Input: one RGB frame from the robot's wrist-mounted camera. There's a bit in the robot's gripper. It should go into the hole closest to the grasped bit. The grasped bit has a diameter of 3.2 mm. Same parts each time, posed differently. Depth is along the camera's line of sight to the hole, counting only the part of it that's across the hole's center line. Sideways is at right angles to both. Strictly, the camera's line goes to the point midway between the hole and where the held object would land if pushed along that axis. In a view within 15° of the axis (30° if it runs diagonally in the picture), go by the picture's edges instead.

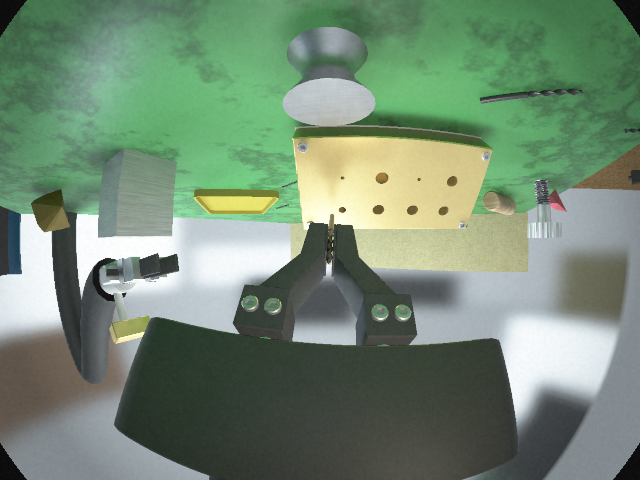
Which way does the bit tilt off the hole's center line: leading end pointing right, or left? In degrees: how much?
0°
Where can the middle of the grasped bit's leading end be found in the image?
[332, 215]
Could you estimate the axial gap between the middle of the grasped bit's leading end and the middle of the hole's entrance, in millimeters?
6.3 mm

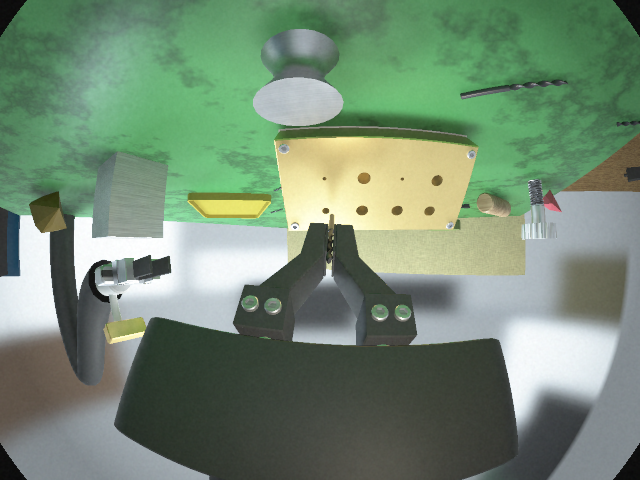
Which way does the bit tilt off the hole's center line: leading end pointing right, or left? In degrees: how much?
right, 1°
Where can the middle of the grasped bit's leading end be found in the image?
[332, 215]
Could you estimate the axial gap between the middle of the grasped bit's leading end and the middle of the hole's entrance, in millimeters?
6.3 mm

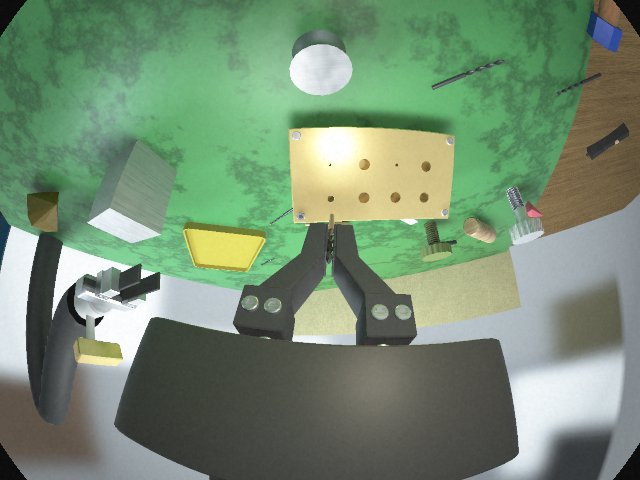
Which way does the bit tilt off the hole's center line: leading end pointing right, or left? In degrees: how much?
right, 6°
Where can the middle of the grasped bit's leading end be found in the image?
[332, 215]
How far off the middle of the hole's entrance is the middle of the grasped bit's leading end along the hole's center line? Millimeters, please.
Can't tell exactly when looking along the axis: probably 15 to 33 mm. A side view would settle it.

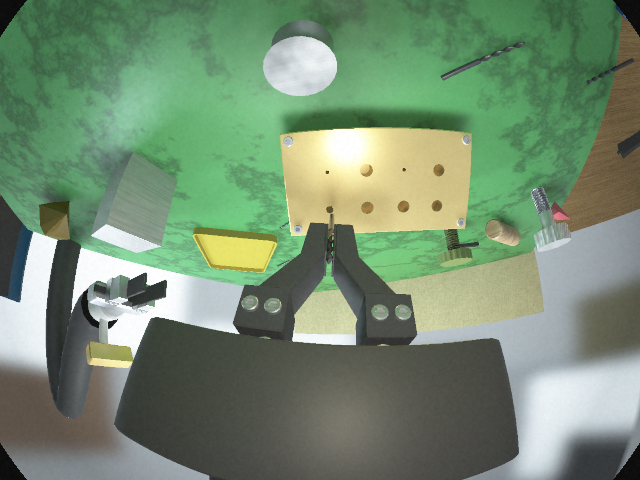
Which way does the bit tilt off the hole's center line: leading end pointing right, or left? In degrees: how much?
0°
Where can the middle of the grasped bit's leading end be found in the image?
[332, 215]
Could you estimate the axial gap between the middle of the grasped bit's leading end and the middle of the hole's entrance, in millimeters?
1.4 mm

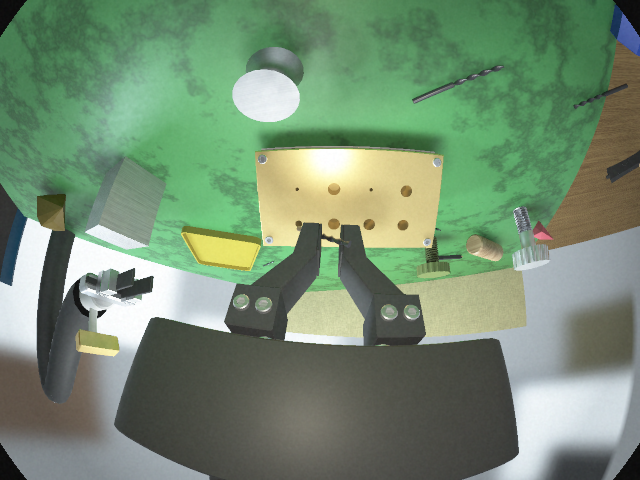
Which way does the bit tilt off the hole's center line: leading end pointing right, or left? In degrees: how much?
left, 21°
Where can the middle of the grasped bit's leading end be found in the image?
[298, 228]
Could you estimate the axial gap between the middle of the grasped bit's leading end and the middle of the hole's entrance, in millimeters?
11.9 mm

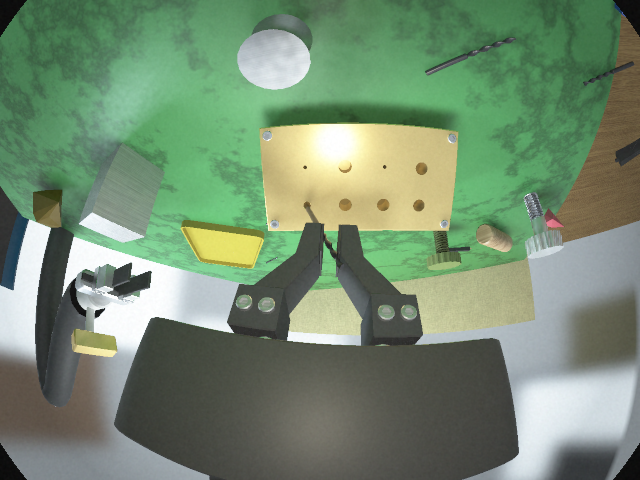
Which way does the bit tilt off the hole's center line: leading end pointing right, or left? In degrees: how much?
left, 22°
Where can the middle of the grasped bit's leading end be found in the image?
[307, 208]
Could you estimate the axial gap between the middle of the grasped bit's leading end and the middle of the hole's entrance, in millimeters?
1.7 mm
